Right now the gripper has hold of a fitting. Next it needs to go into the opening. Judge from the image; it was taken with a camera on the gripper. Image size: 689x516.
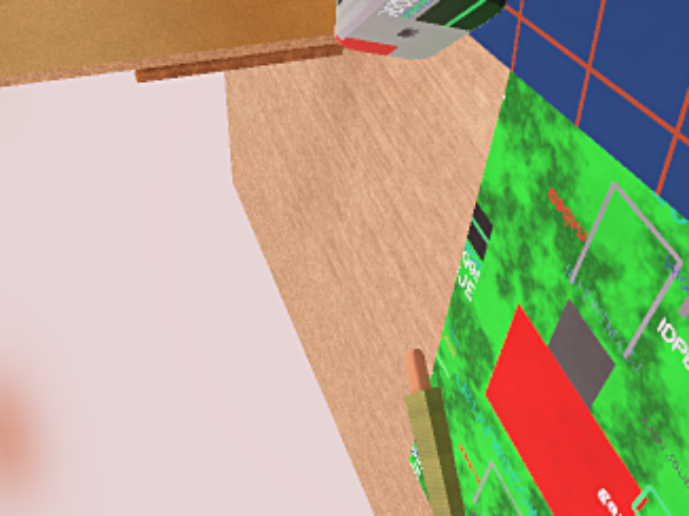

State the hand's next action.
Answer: Swing the fitting's tail end 12° left and 9° away from the camera, pivoting on its tip. Shift the fitting 0.8 mm left and 1.3 mm towards the camera. Then push it straight in.
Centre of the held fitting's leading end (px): [412, 350]
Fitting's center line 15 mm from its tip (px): [433, 444]
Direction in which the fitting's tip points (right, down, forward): [-0.23, -0.95, 0.22]
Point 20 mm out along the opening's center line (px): [408, 152]
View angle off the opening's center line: 70°
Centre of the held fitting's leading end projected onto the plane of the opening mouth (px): [413, 36]
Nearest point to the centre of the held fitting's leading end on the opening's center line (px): [408, 351]
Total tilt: 15°
